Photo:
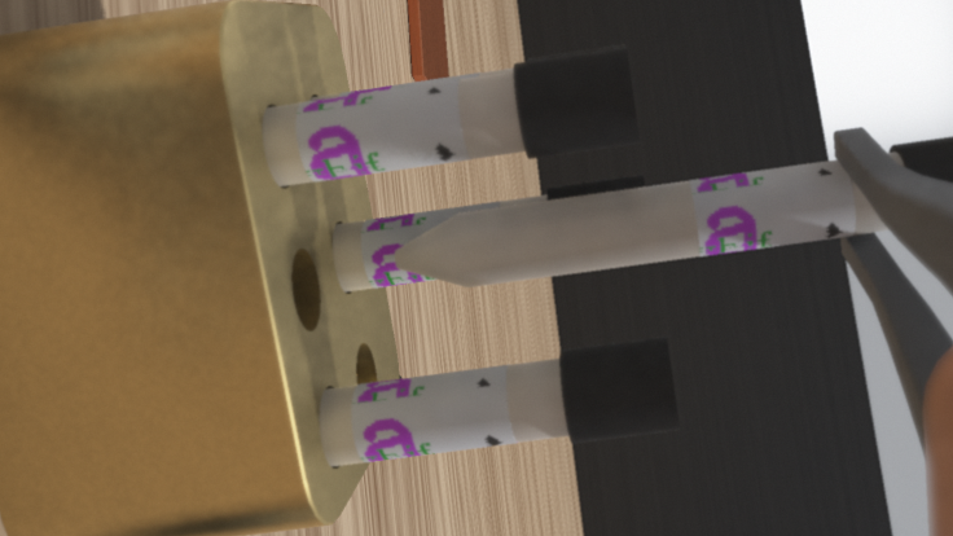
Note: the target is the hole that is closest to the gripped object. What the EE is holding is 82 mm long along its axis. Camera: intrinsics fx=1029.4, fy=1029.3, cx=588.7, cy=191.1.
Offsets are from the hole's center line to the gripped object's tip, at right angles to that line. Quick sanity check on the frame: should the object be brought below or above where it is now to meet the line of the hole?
Below

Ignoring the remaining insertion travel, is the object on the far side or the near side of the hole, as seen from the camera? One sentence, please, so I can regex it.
It is on the far side.
